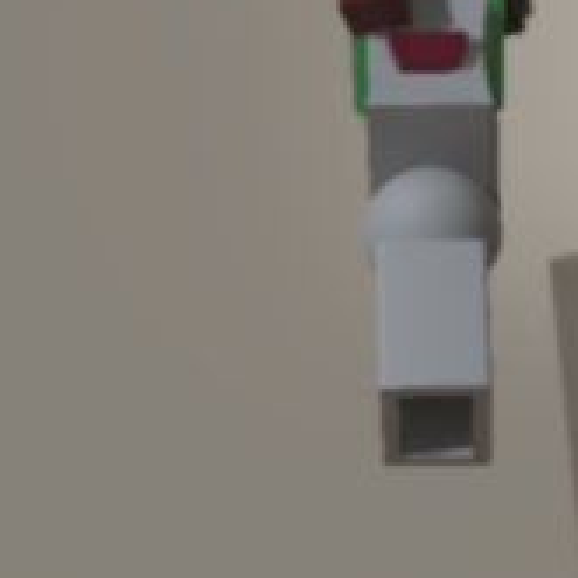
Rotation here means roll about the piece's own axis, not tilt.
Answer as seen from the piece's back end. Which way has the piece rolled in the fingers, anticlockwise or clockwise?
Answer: anticlockwise
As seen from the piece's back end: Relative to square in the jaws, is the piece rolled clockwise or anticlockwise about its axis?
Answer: anticlockwise
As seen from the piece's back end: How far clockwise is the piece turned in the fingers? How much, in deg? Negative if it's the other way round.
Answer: -15
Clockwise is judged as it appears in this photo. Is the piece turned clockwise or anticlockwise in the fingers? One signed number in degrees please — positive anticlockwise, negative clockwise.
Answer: -15
